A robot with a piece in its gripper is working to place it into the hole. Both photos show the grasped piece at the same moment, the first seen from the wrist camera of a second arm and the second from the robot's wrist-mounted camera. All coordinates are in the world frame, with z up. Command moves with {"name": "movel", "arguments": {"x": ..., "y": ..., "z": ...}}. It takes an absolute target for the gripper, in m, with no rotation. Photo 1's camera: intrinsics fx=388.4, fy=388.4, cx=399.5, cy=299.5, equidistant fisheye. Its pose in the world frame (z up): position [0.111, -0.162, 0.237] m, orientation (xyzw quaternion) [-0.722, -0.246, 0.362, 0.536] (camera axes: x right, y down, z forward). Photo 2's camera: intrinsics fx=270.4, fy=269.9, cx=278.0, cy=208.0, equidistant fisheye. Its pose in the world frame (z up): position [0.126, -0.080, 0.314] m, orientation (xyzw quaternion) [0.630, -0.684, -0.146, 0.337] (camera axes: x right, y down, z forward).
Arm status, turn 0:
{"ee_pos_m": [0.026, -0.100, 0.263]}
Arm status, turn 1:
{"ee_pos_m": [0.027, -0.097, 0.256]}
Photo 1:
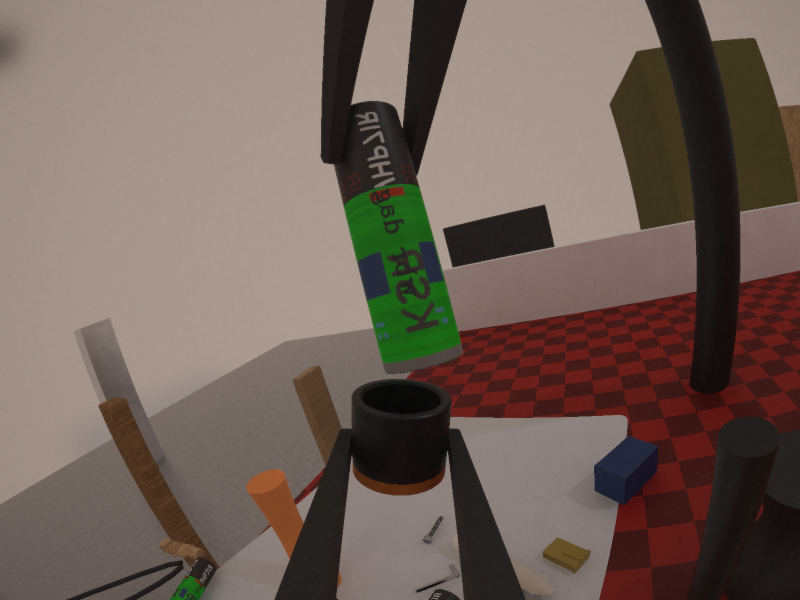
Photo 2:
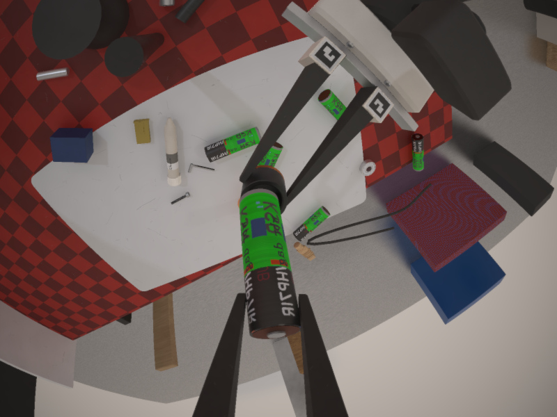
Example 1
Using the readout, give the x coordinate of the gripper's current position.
0.027 m
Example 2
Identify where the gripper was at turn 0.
[0.026, -0.100, 0.263]
